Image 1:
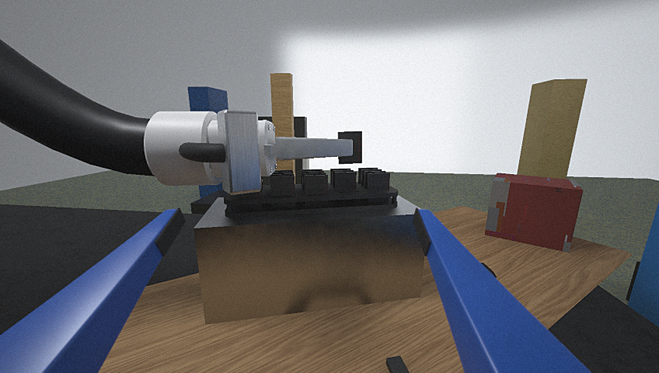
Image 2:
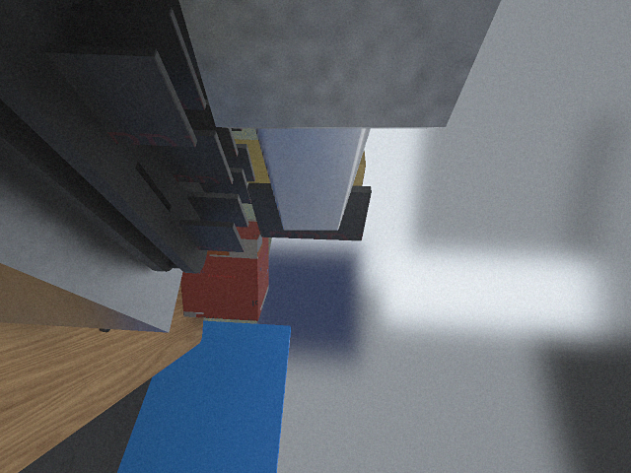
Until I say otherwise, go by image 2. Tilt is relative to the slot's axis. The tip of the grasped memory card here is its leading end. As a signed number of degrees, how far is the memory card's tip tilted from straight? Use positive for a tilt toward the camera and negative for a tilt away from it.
-2°
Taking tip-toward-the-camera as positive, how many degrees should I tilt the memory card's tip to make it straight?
2 degrees
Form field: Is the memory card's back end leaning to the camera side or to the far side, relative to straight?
The back end leans 2° to the camera side.
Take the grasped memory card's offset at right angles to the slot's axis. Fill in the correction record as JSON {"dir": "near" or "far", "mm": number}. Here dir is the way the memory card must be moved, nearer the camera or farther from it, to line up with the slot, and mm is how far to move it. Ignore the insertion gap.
{"dir": "far", "mm": 3.0}
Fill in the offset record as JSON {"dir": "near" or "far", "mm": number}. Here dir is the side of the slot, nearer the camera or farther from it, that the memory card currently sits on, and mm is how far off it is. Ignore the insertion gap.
{"dir": "near", "mm": 3.0}
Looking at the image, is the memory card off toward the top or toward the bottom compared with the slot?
It's off toward the bottom of the image.
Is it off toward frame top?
No
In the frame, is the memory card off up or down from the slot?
down
